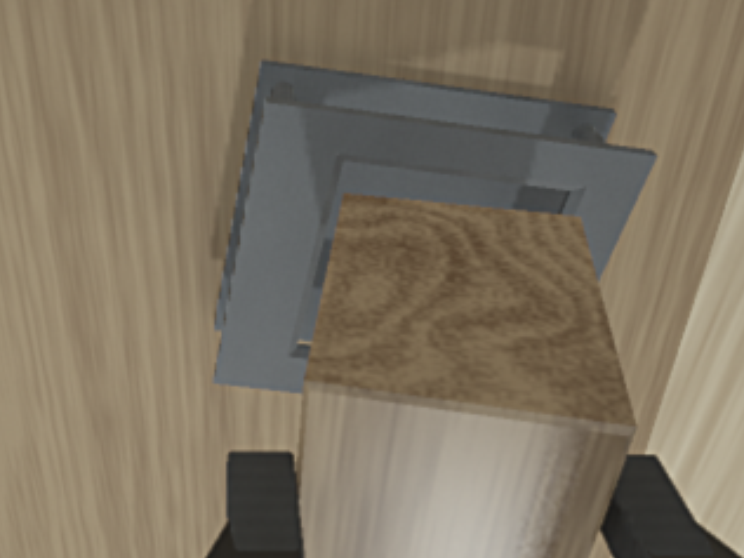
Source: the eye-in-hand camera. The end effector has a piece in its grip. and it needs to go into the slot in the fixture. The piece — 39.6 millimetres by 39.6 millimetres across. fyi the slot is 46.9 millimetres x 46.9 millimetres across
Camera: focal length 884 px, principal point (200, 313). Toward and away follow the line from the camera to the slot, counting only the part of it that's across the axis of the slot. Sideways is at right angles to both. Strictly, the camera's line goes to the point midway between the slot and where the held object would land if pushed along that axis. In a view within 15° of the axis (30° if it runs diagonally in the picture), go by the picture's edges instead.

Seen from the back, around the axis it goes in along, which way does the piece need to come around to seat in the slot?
Clockwise

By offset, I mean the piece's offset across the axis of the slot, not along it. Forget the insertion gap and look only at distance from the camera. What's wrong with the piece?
Too close to the camera.

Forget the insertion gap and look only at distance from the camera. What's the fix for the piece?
Move it away from the camera.

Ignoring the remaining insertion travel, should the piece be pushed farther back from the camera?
Yes.

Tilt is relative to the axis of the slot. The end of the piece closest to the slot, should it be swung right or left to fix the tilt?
It should be swung left.

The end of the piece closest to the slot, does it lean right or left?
It leans right.

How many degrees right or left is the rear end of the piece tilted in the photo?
11° left.

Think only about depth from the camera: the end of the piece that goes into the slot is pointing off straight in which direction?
Away from the camera

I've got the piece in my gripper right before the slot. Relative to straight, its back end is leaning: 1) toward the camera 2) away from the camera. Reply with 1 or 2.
1

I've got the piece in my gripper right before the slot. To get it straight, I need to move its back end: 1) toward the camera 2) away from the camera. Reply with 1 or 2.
2
